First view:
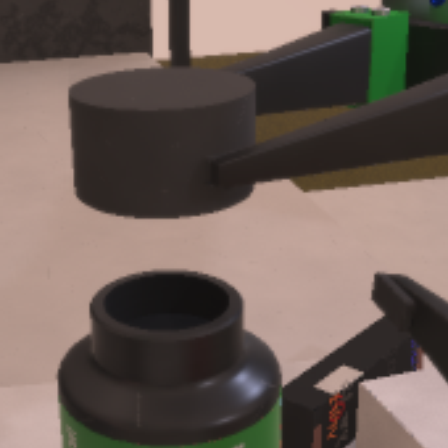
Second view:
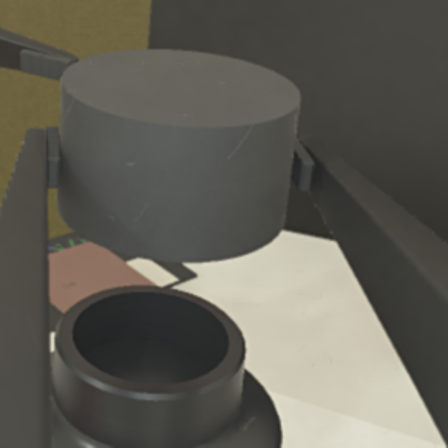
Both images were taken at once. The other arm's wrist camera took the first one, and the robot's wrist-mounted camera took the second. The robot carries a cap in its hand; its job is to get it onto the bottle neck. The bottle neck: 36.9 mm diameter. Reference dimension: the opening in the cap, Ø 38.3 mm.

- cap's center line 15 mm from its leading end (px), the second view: (177, 128)
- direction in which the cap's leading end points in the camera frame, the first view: [0.04, 0.93, 0.35]
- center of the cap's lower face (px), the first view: (164, 186)
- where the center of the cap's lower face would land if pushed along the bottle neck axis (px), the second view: (159, 338)
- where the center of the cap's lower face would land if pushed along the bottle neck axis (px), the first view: (167, 296)
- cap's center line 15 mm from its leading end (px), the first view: (162, 123)
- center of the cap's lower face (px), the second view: (170, 205)
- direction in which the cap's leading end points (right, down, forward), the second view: [-0.07, 0.95, 0.31]
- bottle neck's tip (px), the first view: (166, 300)
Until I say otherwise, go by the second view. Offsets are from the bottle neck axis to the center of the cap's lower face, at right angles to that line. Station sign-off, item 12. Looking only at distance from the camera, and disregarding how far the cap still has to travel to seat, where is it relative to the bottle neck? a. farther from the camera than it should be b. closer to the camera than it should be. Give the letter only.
b
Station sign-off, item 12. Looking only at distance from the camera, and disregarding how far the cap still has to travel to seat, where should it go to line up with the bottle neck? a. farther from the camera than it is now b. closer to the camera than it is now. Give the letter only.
a
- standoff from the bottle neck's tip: 28.0 mm
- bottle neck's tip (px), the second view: (150, 334)
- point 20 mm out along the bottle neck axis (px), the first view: (164, 222)
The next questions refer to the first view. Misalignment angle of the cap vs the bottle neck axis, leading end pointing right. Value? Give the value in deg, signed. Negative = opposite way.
0
